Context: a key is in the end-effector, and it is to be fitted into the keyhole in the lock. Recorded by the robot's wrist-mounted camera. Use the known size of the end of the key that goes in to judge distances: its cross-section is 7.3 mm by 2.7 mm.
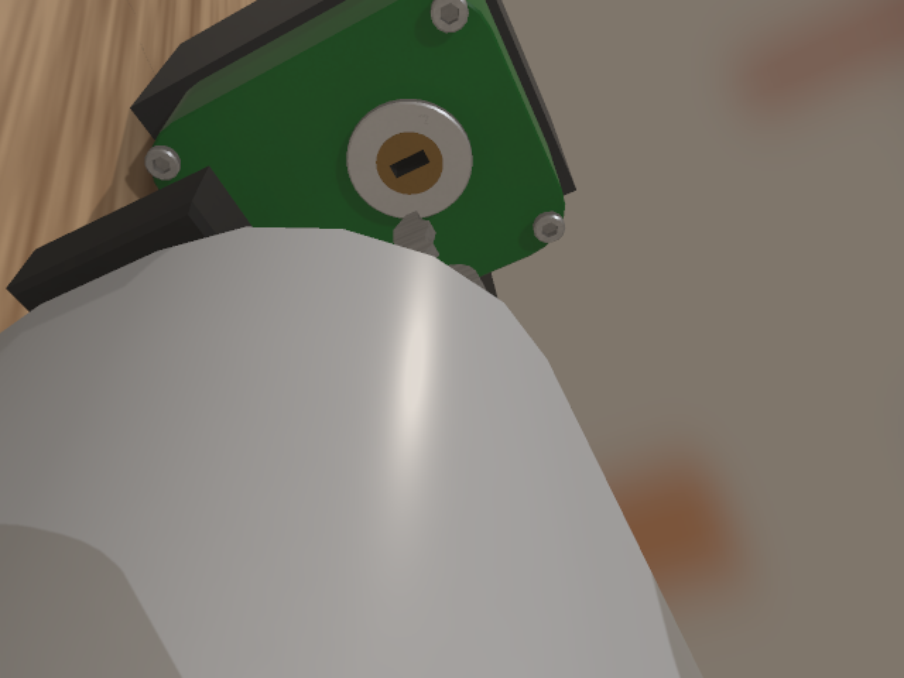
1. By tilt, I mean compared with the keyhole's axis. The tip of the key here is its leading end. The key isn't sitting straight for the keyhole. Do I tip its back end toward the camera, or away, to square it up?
Toward
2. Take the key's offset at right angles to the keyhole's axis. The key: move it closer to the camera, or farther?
Closer
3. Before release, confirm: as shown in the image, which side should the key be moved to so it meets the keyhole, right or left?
Left
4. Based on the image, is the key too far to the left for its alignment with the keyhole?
No
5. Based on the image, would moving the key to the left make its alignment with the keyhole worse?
No
